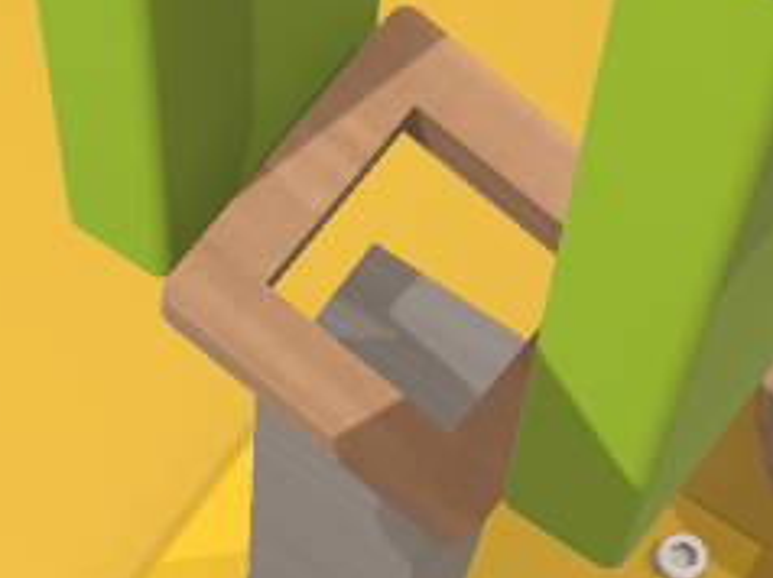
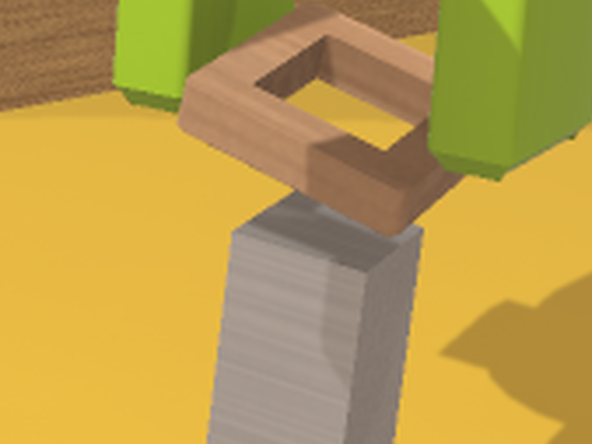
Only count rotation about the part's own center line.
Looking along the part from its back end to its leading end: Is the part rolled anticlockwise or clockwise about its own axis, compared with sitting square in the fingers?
clockwise
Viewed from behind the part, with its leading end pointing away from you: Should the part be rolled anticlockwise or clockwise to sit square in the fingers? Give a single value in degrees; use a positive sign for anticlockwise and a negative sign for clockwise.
3
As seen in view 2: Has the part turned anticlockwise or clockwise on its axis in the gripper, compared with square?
clockwise
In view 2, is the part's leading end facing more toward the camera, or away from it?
away
